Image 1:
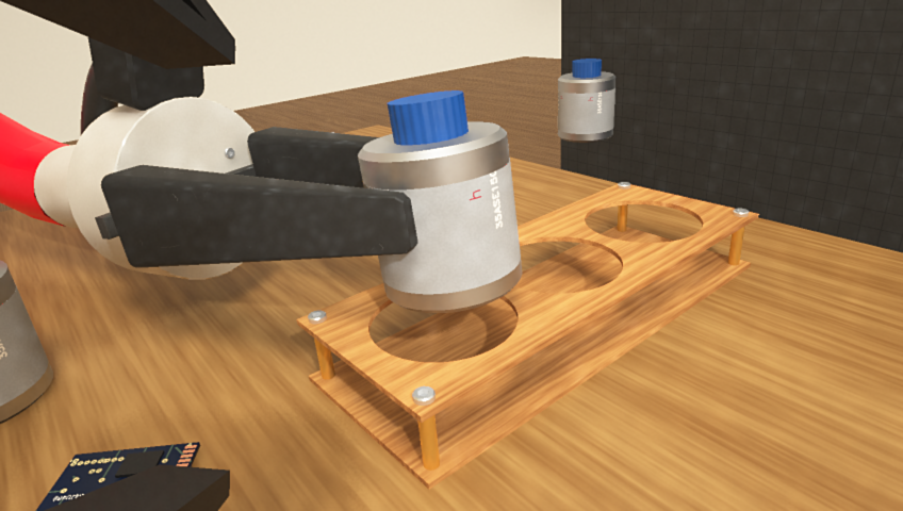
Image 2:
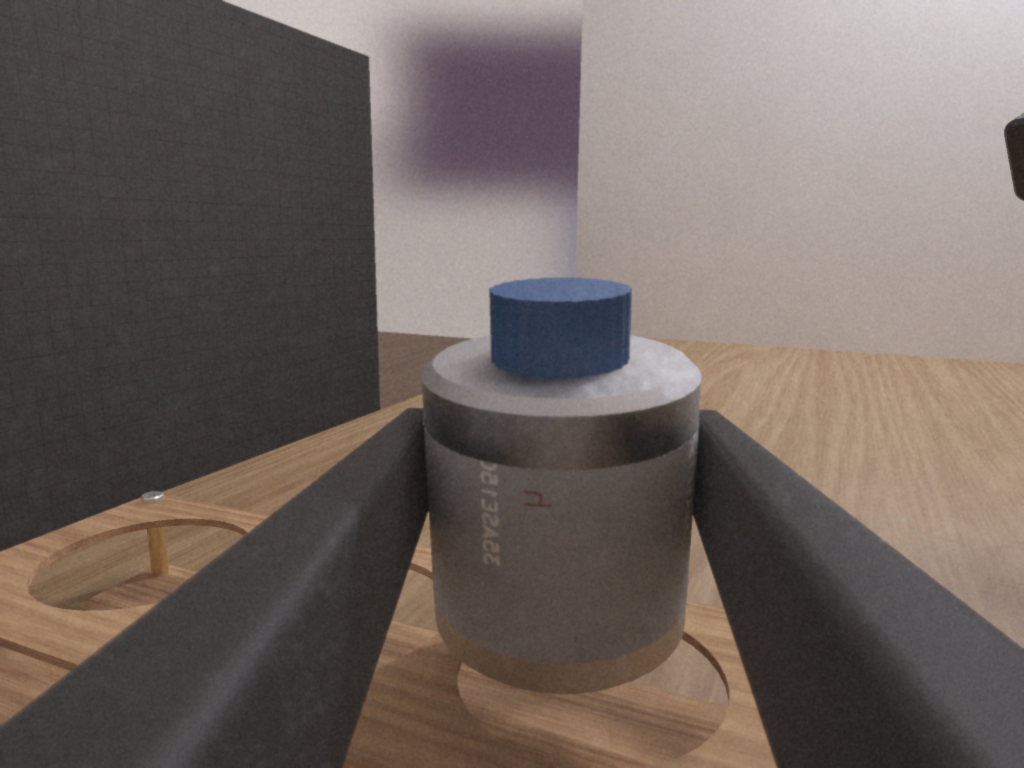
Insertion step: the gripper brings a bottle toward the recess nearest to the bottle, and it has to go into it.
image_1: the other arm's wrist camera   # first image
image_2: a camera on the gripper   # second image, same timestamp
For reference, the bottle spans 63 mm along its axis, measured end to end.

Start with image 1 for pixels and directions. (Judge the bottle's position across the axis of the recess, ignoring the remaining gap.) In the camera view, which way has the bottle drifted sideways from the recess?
To the right
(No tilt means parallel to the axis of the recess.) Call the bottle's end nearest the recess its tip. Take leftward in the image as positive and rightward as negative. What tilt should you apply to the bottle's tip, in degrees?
4°
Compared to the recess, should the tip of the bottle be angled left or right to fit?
Left.
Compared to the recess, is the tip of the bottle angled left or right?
Right.
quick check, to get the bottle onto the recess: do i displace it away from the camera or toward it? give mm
toward the camera, 4.4 mm
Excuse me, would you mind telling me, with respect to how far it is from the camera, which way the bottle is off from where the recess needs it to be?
Too far from the camera
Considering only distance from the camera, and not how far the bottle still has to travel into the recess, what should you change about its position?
Move it closer to the camera
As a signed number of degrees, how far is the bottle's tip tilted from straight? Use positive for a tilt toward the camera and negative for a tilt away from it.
+4°
